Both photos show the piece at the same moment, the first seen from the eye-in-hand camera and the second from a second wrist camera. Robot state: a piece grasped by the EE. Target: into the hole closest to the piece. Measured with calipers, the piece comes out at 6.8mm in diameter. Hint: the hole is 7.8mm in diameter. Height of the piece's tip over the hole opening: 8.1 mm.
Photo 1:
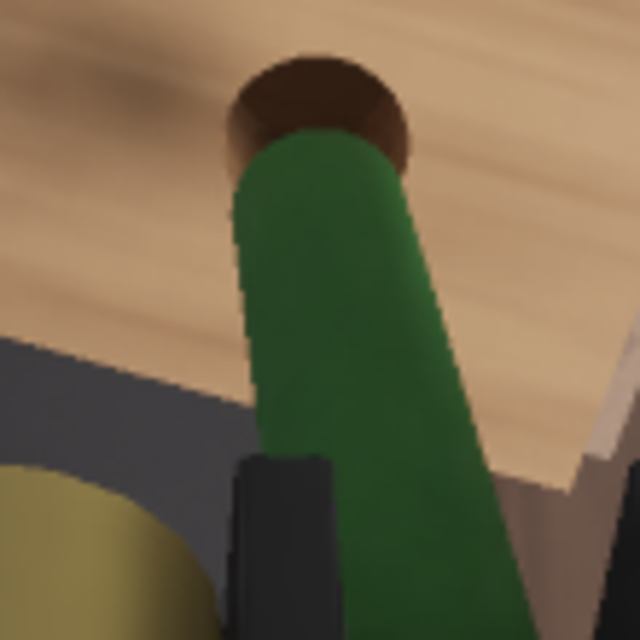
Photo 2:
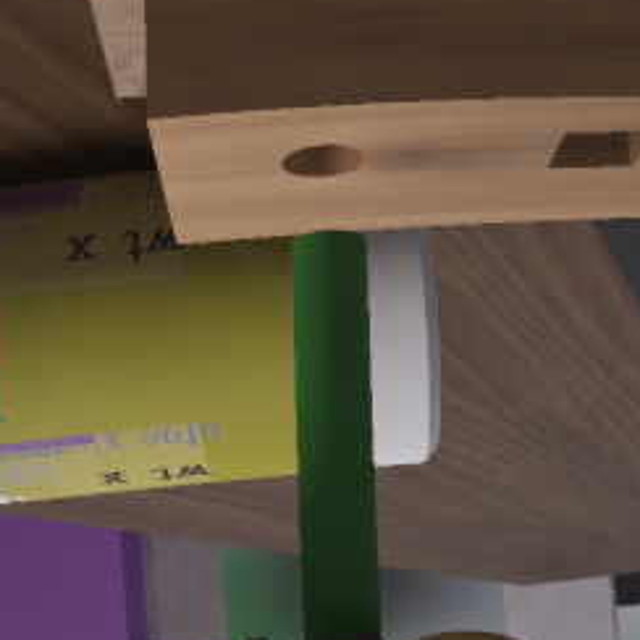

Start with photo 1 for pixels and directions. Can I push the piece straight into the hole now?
Not yet. Swing the piece's back end 3 degrees left, pivoting on its leading end. Then guide it straight in.
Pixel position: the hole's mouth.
[315, 145]
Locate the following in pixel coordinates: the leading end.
[318, 213]
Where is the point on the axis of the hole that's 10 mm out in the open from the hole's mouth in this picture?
[319, 228]
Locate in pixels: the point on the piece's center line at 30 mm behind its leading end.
[394, 566]
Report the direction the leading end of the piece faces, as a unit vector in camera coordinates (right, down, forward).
[0.02, -0.27, 0.96]
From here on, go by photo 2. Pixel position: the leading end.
[329, 241]
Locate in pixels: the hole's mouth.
[323, 161]
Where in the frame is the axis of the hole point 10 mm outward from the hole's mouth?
[331, 261]
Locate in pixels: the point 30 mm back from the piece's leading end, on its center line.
[340, 570]
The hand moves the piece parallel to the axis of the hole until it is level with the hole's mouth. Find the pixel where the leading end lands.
[323, 161]
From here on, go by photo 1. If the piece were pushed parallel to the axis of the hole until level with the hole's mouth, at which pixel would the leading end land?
[315, 146]
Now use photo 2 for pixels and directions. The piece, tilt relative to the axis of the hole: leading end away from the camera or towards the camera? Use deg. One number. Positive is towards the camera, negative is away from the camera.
1
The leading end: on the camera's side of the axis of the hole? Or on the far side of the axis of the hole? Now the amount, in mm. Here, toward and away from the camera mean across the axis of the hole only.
Camera's side, 0.1 mm
